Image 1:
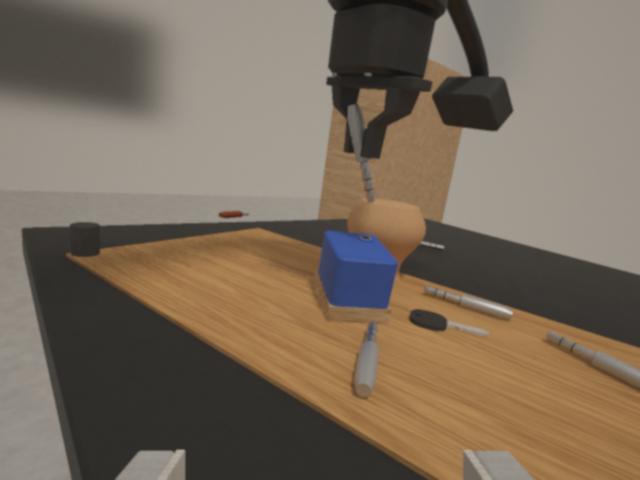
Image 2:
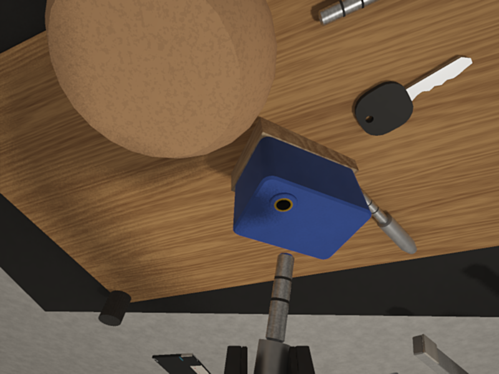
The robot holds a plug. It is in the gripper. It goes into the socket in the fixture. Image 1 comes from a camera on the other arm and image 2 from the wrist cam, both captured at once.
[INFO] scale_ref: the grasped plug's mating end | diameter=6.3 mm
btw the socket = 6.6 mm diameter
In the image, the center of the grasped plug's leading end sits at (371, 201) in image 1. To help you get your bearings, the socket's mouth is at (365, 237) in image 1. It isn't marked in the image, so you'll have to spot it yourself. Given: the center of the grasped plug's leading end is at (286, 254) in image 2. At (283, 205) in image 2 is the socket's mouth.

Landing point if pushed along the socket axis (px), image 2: (280, 205)

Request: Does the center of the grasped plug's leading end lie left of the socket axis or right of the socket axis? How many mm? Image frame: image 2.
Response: Left, 1.3 mm
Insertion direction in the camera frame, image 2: [0.00, -0.65, 0.76]
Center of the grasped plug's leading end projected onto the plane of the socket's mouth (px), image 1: (364, 237)
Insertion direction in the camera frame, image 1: [-0.15, 0.94, 0.32]
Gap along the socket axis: 27.1 mm

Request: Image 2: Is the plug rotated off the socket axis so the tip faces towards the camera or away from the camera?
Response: Towards

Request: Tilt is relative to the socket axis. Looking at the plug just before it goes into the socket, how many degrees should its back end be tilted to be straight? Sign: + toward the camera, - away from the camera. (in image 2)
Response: +17°
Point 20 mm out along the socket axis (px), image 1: (371, 211)
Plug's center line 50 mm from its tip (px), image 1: (358, 131)
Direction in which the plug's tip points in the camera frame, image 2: [0.19, -0.84, 0.51]
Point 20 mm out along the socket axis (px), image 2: (287, 239)

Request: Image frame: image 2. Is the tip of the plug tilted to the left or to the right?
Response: The tip is tilted to the right.

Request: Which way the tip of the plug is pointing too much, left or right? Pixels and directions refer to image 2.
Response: It points too much to the right.

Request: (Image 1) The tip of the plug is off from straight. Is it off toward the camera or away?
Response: away
